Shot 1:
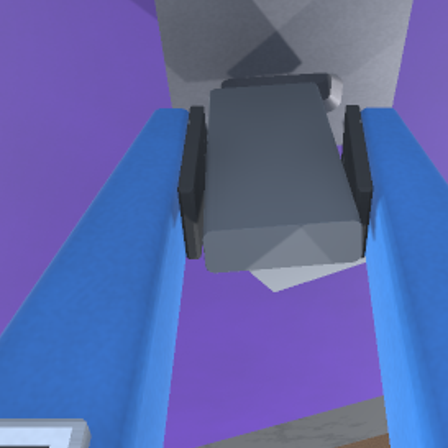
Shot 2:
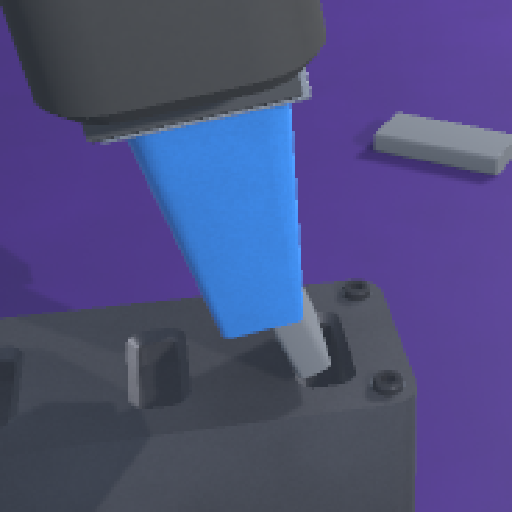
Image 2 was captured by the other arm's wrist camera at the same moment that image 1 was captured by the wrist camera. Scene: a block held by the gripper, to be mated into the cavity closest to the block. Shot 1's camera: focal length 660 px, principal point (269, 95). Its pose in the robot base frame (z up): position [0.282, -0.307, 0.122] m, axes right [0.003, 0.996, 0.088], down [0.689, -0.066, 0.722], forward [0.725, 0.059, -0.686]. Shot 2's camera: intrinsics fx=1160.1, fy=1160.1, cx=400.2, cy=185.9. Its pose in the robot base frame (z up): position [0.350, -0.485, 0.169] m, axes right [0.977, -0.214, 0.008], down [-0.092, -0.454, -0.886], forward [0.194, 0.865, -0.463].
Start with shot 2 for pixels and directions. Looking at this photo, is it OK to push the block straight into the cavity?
No. Swing the block's rear end 21 degrees to the right and 4 degrees further from the camera, pivoting on its leading end. Shift the block 2 mm to the right and 3 mm further from the camera. Then push it straight in.

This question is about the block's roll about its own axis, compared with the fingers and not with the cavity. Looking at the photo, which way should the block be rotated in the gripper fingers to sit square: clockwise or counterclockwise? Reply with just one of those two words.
clockwise

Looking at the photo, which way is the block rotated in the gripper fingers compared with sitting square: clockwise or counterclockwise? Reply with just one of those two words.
counterclockwise
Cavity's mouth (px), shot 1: (277, 96)
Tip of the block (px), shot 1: (264, 101)
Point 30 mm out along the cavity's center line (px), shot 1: (295, 229)
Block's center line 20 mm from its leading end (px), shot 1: (271, 155)
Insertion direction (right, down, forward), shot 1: [-0.09, -0.72, 0.69]
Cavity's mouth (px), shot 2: (318, 347)
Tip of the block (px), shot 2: (307, 342)
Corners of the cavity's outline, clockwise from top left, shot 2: (291, 319), (329, 314), (348, 377), (306, 382)
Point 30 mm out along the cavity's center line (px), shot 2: (314, 214)
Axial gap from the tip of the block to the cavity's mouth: 4 mm
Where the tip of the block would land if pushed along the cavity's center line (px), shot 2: (307, 357)
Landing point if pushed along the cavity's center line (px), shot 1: (262, 88)
